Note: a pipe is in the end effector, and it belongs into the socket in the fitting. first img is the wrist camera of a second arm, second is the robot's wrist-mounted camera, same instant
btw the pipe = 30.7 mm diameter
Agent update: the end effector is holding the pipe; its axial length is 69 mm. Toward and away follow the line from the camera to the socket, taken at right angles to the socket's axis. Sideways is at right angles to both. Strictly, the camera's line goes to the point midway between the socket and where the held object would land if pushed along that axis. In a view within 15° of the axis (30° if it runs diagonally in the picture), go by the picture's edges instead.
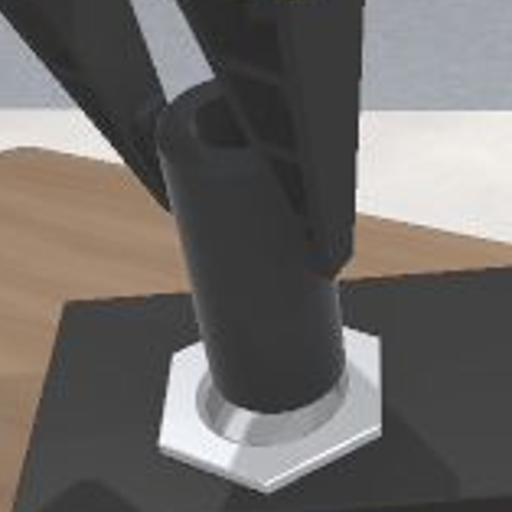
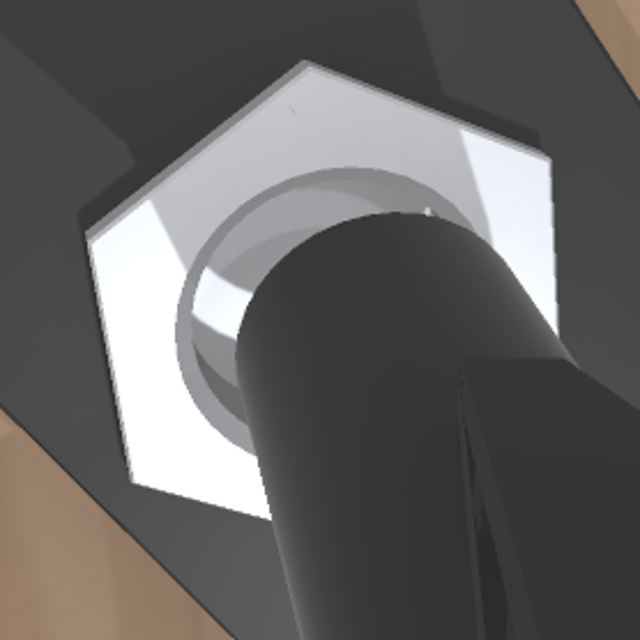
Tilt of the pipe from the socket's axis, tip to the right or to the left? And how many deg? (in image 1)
1.4 degrees left
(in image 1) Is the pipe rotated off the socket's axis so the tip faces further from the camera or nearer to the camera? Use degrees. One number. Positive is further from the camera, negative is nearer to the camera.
4.5
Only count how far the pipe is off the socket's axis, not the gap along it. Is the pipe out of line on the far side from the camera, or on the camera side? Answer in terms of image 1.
On the far side from the camera, 2.0 mm.
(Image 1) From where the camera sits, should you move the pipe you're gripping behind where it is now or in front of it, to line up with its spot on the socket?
In front
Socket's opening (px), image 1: (272, 388)
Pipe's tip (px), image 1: (277, 360)
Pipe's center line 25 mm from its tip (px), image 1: (264, 283)
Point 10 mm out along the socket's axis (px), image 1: (265, 357)
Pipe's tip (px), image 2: (383, 348)
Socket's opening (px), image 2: (339, 324)
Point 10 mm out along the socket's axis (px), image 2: (362, 365)
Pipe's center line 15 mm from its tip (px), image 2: (419, 428)
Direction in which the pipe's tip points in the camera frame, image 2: [-0.16, -0.42, 0.90]
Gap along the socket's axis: 6.2 mm
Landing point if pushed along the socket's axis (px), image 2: (368, 324)
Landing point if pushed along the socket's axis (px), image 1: (282, 380)
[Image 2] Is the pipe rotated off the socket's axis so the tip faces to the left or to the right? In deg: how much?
3.8 degrees right
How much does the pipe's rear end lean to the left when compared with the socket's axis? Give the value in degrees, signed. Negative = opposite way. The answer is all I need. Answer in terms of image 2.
3.8
